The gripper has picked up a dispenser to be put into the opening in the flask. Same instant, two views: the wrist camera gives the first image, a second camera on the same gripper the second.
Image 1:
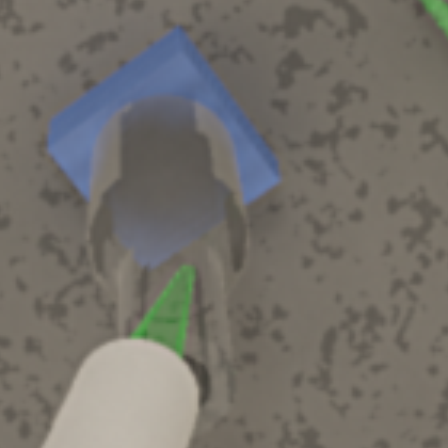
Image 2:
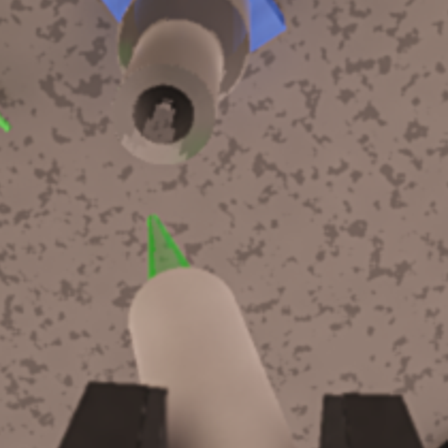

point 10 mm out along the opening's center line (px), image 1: (178, 420)
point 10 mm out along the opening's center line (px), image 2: (158, 132)
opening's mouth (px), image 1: (176, 386)
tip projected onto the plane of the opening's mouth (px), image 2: (153, 218)
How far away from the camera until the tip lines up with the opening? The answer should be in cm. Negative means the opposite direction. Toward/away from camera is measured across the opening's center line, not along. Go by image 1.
1.7
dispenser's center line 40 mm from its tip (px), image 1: (133, 406)
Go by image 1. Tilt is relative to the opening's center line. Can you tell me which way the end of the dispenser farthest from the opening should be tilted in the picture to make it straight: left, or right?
Right
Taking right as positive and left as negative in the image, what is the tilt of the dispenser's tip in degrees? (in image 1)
10.3°
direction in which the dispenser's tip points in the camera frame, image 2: [-0.17, -0.35, 0.92]
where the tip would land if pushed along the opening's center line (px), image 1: (187, 270)
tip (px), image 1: (187, 270)
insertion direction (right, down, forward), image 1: [0.00, -0.44, 0.90]
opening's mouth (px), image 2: (163, 114)
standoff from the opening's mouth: 0.0 cm
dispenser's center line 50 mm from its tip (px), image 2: (196, 361)
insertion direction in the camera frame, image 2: [0.01, -0.34, 0.94]
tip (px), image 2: (153, 219)
